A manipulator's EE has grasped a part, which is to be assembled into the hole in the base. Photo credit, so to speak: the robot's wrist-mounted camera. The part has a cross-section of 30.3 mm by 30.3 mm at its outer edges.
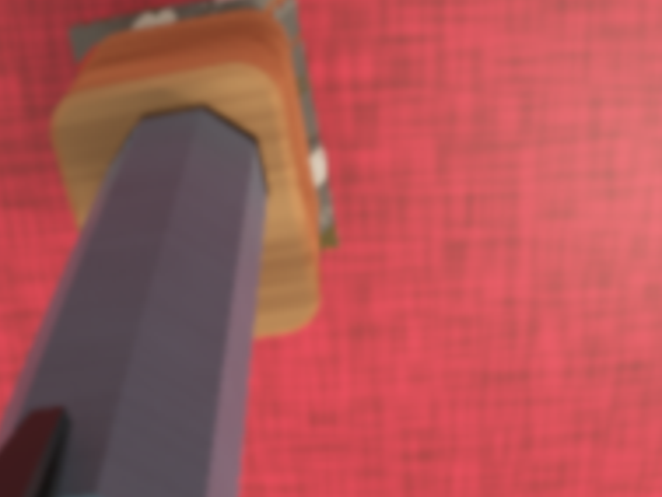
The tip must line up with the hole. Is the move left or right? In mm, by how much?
Right, 0.1 mm
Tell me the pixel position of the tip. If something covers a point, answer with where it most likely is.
(188, 181)
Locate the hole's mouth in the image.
(190, 177)
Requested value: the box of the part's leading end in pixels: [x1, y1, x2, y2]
[118, 114, 259, 245]
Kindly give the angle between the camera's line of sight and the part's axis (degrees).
24°
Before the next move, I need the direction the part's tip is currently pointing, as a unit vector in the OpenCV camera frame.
[-0.06, -0.48, 0.88]
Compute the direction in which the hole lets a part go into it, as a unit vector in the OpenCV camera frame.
[-0.06, -0.48, 0.88]
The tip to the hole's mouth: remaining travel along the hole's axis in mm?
2.5 mm
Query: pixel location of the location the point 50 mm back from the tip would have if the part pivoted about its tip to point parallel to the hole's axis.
(155, 307)
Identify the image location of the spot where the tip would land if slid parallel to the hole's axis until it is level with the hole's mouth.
(189, 176)
